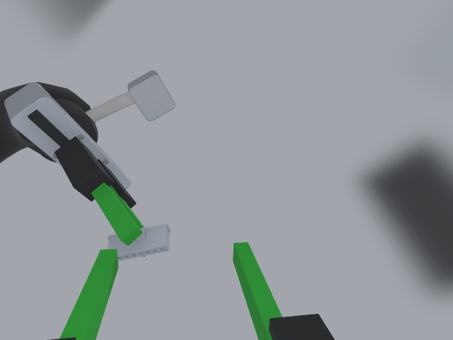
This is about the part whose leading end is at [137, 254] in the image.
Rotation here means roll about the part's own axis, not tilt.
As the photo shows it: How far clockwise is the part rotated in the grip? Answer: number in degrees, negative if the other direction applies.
11

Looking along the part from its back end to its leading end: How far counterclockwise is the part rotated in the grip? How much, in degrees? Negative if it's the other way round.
11

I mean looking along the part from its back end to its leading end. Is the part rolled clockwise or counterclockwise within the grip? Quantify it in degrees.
Counterclockwise, 11°
